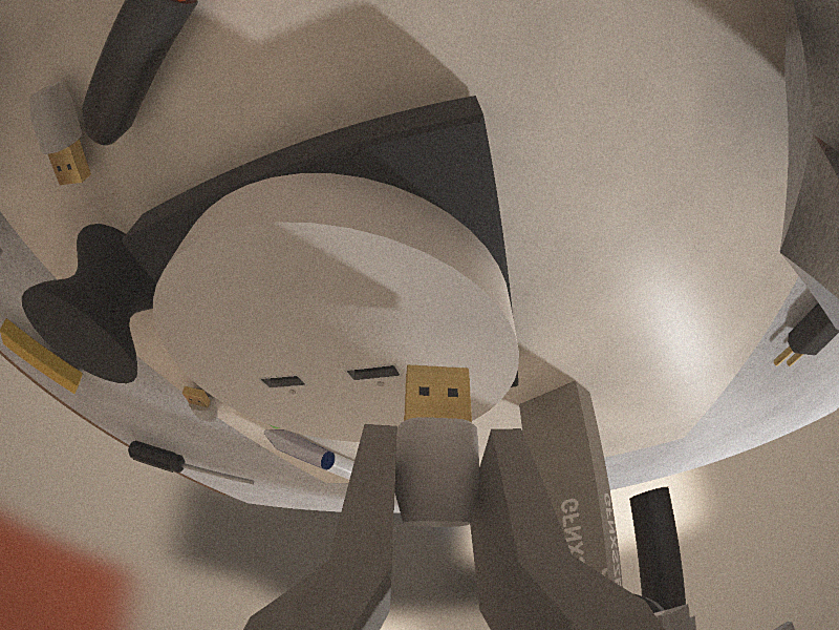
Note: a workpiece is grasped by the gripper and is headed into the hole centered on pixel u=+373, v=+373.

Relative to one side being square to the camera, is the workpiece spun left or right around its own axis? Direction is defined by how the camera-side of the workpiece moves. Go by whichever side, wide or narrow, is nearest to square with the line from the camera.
Right
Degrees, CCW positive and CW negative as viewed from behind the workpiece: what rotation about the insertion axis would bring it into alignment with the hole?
19°
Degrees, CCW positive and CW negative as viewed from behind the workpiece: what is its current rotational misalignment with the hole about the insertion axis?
-19°
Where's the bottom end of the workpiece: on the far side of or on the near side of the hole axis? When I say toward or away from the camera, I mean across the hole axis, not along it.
Near side
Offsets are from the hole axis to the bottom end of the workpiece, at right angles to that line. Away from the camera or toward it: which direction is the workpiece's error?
Toward the camera.
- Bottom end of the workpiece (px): x=437, y=371
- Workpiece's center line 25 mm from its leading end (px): x=437, y=498
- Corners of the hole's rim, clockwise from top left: x=346, y=370, x=394, y=365, x=400, y=375, x=354, y=380
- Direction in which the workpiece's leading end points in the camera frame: [0.02, -0.76, 0.65]
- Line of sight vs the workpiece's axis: 59 degrees
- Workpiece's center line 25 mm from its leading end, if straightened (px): x=437, y=498
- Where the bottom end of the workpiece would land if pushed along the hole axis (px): x=436, y=338
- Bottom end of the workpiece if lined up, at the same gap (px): x=370, y=402
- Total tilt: 0 degrees
